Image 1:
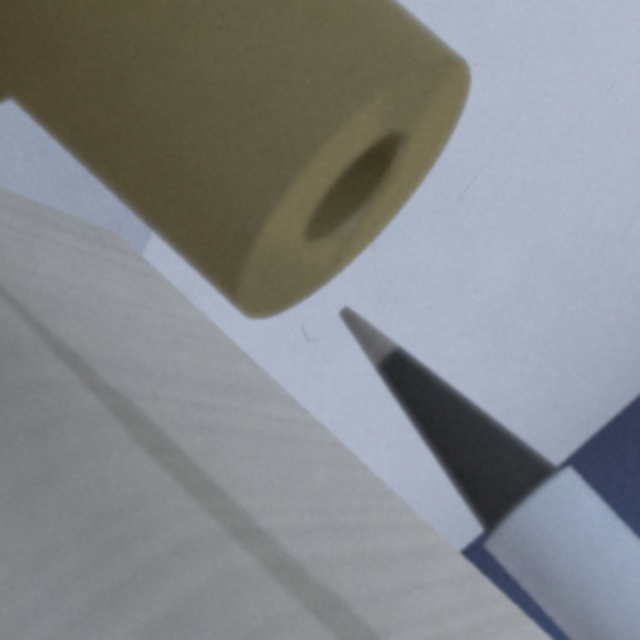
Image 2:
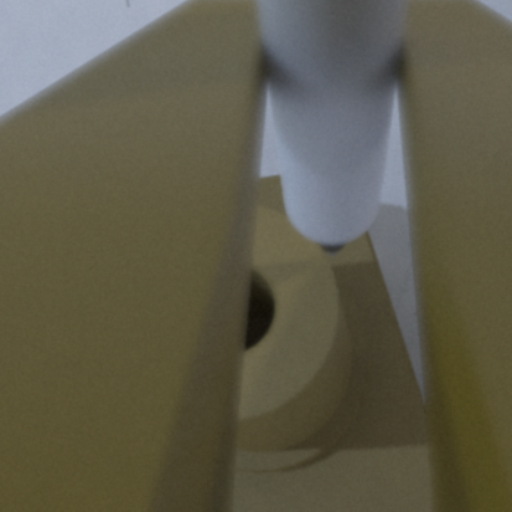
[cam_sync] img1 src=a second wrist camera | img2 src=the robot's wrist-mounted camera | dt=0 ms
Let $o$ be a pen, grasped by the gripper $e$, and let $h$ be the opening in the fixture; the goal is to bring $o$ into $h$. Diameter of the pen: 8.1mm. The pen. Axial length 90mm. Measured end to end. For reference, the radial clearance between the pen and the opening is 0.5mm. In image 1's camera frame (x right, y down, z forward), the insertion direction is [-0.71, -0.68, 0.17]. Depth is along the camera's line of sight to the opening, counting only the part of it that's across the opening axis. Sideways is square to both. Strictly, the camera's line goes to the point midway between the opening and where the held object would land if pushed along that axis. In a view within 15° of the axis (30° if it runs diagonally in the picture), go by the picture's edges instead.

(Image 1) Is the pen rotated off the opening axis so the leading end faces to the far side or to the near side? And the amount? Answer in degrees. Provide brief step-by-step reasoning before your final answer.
If it were straight, the pen would be seen about 75° from end-on
It's seen about 76° from end-on
Its rear end leans 76 - 75 = 1° to the far side, so its leading end points to the near side
Answer: near side, 1°

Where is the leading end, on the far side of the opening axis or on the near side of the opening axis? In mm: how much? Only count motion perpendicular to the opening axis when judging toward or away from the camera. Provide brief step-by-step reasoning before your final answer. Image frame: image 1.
Image 1: leading end at (342, 310), opening at (356, 192)
Image 2: leading end at (332, 252), opening at (229, 307)
Let g be the gap along the axis, d the offset away from image 1's camera, and s the offset downward in image 1
s ≈ 6.5 mm
In image 1 it looks 4.8 mm out along the axis: 0.96 g + 0.3 d - 0.01 s = 4.8
In image 2 it looks 11.4 mm across the axis (right is positive): 0.9 d + 0.43 s = 11.4
Solving: g = 2.1 mm, d = 9.6 mm
Answer: far side, 9.6 mm

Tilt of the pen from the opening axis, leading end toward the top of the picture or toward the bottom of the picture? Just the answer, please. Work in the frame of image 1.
up
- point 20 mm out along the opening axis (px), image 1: (580, 394)
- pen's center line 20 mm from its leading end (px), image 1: (534, 513)
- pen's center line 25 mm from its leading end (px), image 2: (332, 177)
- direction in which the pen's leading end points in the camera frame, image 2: [0.00, 0.39, 0.92]
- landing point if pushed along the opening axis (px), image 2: (333, 258)
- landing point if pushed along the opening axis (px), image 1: (322, 291)

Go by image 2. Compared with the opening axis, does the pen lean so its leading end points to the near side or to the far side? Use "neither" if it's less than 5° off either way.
neither
